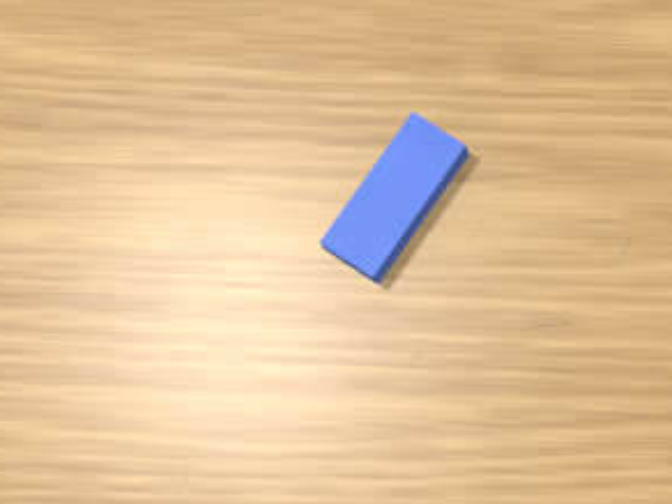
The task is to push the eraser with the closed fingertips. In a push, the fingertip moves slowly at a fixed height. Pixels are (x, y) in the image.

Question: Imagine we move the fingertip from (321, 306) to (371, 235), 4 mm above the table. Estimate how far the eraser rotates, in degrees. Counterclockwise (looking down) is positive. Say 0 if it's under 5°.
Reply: 0
